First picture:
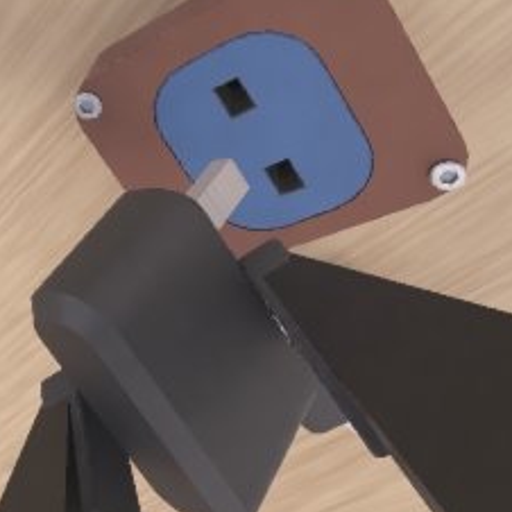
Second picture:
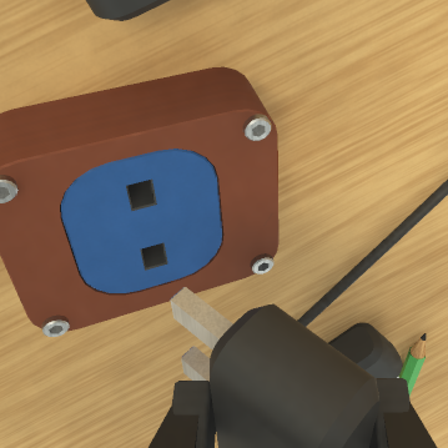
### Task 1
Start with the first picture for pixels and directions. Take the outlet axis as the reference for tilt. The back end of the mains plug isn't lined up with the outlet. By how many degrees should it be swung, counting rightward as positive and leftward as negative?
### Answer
+27°

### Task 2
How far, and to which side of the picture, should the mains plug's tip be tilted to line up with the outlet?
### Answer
27° to the left

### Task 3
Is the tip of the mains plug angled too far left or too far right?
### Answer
Too far right

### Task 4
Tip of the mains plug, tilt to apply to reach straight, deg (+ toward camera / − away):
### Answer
-10°
